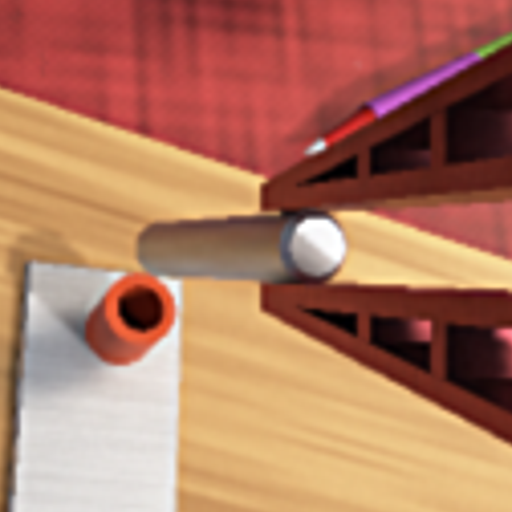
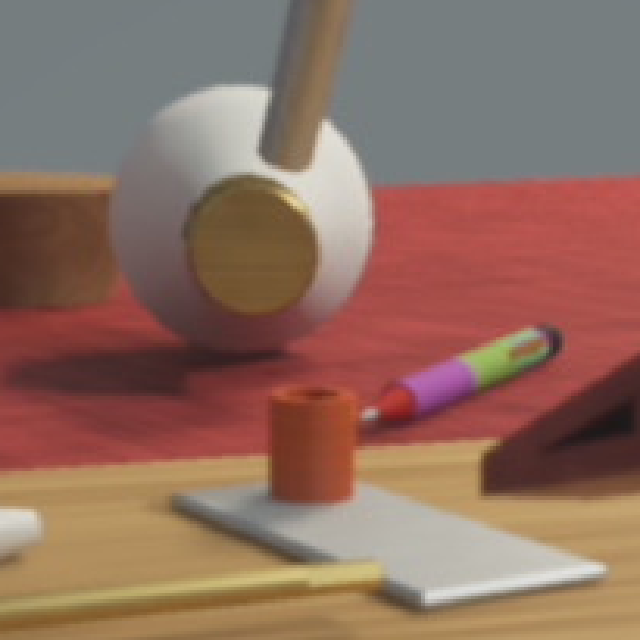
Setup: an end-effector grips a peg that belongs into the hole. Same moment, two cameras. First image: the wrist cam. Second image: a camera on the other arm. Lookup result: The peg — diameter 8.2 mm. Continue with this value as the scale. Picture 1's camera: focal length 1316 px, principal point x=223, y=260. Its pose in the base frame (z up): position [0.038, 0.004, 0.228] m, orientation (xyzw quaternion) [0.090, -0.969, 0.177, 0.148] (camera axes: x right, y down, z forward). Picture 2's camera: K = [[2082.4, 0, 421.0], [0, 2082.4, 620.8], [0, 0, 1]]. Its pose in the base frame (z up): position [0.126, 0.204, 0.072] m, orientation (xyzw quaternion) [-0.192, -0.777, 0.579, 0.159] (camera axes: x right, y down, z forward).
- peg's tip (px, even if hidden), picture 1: x=159, y=249
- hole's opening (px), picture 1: x=141, y=308
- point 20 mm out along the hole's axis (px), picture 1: x=174, y=272
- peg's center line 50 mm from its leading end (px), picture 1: x=295, y=247
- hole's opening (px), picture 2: x=312, y=393
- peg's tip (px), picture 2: x=282, y=164
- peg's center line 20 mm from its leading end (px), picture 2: x=315, y=26
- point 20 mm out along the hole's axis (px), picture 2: x=313, y=257
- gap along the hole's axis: 33.5 mm
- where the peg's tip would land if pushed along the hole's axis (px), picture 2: x=281, y=398
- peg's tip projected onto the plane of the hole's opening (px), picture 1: x=105, y=312

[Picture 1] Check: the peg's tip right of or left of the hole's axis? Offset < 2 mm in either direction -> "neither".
left

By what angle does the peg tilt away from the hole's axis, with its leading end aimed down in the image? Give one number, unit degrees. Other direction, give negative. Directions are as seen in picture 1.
-18.4

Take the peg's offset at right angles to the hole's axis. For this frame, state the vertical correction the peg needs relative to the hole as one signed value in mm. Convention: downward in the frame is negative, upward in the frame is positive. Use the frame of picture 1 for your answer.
+1.4 mm

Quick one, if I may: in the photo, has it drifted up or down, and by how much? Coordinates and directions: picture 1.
Down, 1.4 mm

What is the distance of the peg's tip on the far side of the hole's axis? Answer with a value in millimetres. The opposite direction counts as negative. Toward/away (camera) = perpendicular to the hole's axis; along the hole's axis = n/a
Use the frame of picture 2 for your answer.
-4.6

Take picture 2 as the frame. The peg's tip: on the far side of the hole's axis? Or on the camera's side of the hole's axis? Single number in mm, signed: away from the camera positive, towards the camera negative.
-4.6
